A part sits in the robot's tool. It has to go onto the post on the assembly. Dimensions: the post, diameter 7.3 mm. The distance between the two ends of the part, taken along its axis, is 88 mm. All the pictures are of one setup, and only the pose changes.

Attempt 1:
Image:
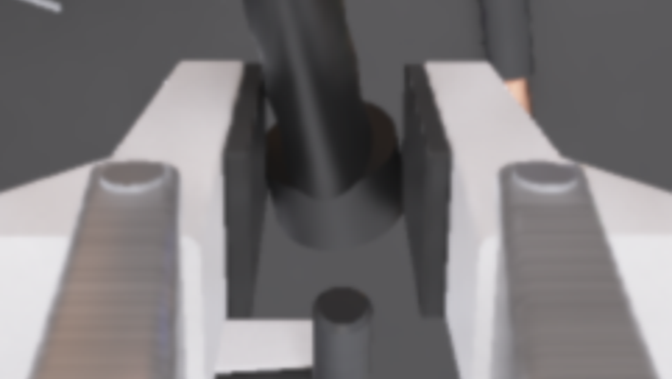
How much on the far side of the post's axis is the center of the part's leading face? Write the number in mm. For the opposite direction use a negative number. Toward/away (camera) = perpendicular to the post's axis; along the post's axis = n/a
4.6

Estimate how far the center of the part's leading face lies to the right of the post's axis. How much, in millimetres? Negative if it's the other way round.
-0.3

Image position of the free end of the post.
[342, 305]

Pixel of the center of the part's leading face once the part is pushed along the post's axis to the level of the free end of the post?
[340, 275]

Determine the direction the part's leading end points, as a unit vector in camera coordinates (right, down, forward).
[0.16, 0.81, 0.56]

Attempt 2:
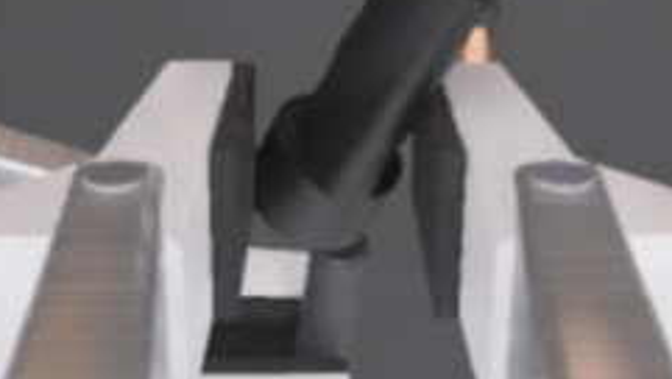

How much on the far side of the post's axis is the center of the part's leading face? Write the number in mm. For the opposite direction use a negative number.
-0.9

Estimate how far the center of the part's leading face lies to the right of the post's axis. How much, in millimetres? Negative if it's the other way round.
-4.8

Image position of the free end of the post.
[341, 241]

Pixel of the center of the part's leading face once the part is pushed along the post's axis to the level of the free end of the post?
[301, 240]

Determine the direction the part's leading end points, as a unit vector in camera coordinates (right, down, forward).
[-0.41, 0.73, 0.55]

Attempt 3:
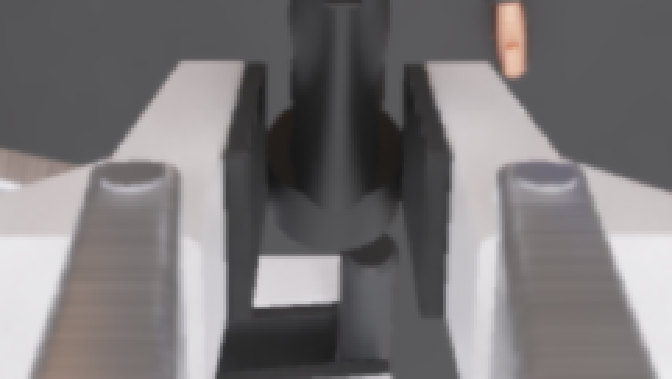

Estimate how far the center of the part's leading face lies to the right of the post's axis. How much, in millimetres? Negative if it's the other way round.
-4.6

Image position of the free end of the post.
[369, 248]

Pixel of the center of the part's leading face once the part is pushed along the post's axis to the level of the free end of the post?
[332, 247]

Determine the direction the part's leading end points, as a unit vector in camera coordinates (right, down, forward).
[-0.04, 0.74, 0.67]

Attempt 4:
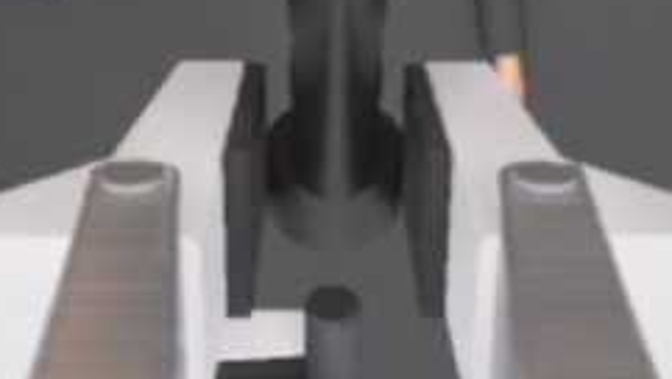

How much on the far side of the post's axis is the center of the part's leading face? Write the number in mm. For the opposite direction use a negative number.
0.0

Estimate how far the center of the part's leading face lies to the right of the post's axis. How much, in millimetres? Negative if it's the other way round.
0.0

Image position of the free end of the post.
[332, 303]

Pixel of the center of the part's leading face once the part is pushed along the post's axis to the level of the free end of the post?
[332, 303]

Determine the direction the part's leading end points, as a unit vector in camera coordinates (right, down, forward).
[-0.02, 0.80, 0.59]

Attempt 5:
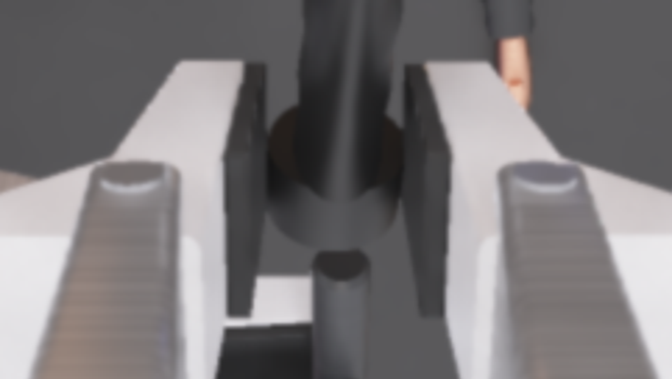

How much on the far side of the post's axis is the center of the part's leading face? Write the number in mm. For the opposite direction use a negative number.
1.2

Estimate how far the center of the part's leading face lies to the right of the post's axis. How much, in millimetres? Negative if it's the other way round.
-1.3

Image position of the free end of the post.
[341, 262]

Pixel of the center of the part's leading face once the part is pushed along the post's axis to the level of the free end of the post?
[330, 255]

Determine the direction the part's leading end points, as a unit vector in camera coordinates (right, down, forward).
[-0.09, 0.80, 0.59]

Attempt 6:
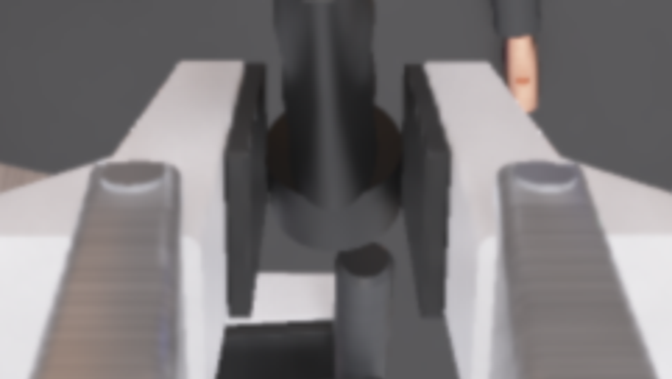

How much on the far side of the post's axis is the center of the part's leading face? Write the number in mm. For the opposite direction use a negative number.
1.9

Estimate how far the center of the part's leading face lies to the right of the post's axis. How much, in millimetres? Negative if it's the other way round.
-3.6

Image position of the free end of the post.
[364, 259]

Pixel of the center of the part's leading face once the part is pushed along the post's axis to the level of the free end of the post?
[335, 246]

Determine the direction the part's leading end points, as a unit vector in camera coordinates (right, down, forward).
[0.03, 0.75, 0.66]
